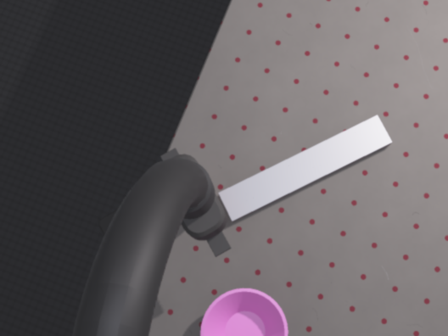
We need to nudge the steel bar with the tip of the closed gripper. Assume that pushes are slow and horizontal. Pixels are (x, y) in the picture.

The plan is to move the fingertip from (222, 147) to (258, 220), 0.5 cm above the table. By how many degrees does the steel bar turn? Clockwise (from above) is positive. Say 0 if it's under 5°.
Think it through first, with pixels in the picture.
In the picture, it goes mostly down.
The center of mass is at (305, 168).
The push's line passes left of the center of mass.
Pushing down, left of the center of mass, turns it counterclockwise.
Answer: -24
